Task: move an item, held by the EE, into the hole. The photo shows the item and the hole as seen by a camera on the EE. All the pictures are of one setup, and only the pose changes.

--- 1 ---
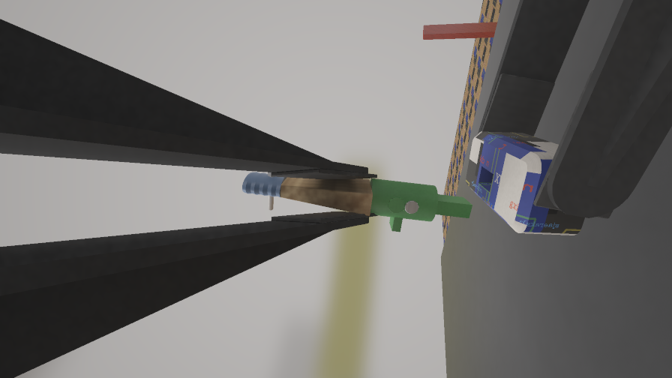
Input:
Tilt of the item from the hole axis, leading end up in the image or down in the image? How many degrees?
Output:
Down, 5°

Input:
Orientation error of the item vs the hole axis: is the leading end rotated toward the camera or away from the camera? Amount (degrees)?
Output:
Away, 2°

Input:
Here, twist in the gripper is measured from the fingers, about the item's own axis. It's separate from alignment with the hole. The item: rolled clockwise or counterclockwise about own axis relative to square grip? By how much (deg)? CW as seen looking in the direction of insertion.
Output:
Clockwise, 18°

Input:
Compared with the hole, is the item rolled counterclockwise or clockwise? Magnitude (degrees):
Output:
Counterclockwise, 4°

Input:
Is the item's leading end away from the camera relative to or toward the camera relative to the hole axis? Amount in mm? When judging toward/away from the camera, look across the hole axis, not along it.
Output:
Away, 6 mm

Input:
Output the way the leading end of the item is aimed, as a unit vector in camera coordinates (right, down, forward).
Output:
[0.99, 0.12, -0.02]

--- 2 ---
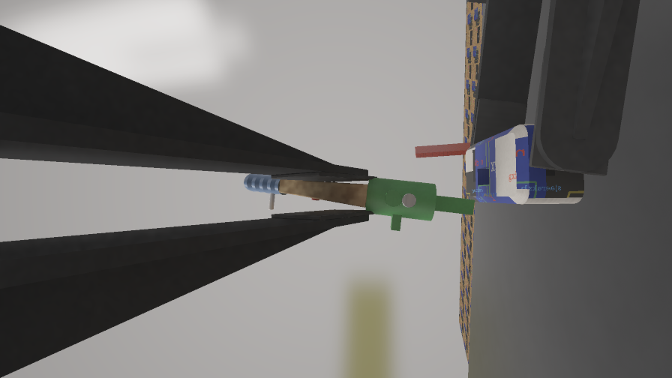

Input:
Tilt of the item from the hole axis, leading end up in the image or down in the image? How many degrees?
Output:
Down, 7°

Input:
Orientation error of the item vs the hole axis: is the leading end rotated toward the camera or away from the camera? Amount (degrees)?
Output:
Toward, 5°

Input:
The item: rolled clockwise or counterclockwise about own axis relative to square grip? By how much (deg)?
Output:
Clockwise, 2°

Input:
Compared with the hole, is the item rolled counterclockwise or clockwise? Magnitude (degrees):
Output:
Clockwise, 2°

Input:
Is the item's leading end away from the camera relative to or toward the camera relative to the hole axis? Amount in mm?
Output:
Toward, 4 mm

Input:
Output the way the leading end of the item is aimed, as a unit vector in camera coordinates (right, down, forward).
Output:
[0.98, 0.11, -0.15]

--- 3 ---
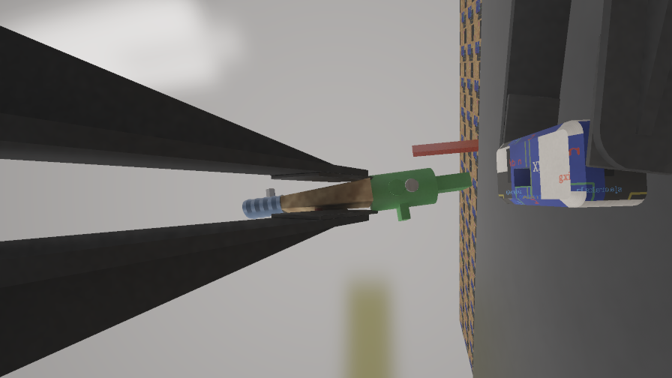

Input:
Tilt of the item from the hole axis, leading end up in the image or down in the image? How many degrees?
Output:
Up, 5°

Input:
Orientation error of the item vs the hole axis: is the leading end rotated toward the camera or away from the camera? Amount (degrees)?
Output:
Away, 2°

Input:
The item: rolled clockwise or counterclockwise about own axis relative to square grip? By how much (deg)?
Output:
Counterclockwise, 9°

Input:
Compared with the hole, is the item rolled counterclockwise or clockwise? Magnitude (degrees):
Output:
Counterclockwise, 9°

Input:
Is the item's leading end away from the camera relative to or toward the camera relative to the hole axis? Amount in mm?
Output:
Away, 8 mm

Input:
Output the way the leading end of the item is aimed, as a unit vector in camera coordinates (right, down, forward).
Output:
[0.99, -0.13, -0.02]

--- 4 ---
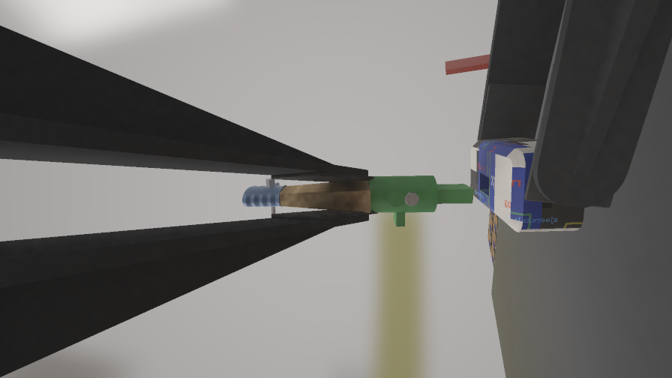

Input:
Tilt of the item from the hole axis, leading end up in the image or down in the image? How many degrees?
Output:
Down, 2°

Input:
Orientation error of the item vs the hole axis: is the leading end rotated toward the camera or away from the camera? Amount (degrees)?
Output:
Away, 6°

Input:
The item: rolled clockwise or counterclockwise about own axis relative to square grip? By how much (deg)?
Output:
Clockwise, 14°

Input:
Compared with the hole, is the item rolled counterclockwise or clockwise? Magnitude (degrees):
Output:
0°

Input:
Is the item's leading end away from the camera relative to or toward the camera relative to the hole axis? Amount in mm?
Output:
Away, 4 mm

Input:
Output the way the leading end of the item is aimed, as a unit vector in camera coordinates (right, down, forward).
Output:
[1.00, -0.01, -0.07]

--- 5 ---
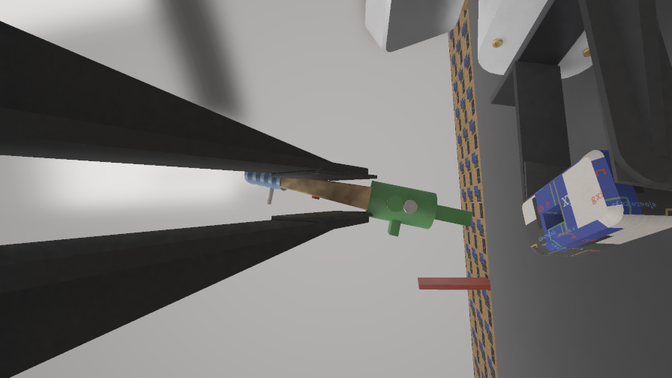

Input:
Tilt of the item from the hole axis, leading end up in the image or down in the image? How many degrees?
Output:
Down, 10°

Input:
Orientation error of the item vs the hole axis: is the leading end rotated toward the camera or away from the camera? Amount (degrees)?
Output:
0°

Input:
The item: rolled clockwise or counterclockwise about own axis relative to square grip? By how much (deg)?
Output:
0°

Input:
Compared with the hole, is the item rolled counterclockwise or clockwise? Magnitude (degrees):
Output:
Clockwise, 24°

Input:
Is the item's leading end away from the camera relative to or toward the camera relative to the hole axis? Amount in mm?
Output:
Away, 1 mm

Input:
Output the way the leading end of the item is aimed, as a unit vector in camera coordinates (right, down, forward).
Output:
[0.98, 0.20, -0.08]

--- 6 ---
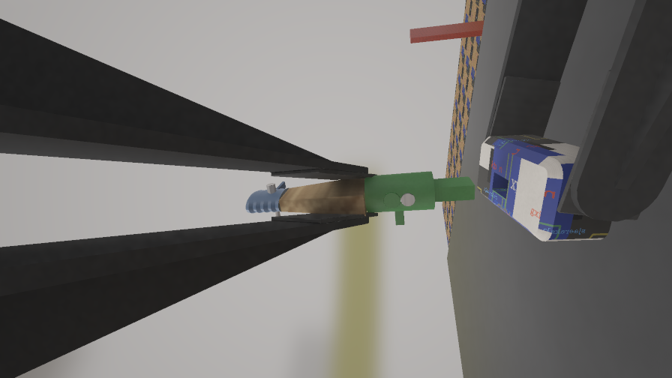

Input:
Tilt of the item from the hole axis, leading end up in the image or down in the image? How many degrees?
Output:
Up, 1°

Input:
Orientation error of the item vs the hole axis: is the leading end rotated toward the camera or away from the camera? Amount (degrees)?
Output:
Toward, 10°

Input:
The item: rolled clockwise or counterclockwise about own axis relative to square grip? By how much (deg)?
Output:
Clockwise, 23°

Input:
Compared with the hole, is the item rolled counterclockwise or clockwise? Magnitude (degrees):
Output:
Clockwise, 2°

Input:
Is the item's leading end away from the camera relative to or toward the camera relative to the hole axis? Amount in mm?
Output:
Away, 1 mm

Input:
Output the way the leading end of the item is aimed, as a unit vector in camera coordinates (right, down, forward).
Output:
[0.98, -0.07, -0.21]

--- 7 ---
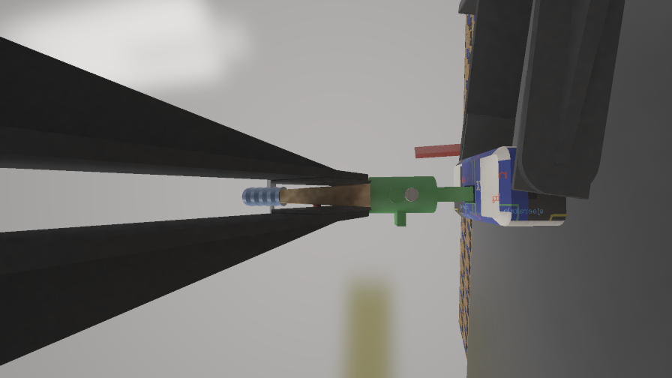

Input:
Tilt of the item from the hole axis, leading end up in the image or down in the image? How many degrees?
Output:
0°

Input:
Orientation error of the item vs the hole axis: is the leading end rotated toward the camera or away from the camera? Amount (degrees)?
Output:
0°

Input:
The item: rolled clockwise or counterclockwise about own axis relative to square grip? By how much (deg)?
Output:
0°

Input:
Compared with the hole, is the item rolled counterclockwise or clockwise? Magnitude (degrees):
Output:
0°

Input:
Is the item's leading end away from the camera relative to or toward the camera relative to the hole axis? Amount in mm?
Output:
0 mm

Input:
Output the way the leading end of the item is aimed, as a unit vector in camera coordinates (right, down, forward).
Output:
[1.00, -0.01, -0.07]

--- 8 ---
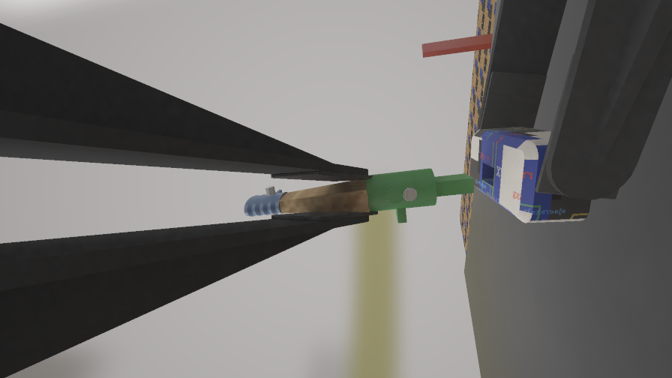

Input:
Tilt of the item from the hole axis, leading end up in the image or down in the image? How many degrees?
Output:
Up, 3°

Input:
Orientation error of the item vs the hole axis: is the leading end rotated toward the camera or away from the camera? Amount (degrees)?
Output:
Toward, 2°

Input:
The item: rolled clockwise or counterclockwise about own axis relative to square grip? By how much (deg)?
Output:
Clockwise, 15°

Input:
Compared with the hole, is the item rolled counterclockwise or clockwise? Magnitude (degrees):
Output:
Counterclockwise, 3°

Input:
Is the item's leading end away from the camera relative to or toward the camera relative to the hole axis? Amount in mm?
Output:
Away, 1 mm

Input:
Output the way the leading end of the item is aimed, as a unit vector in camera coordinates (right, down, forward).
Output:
[0.99, -0.11, -0.13]
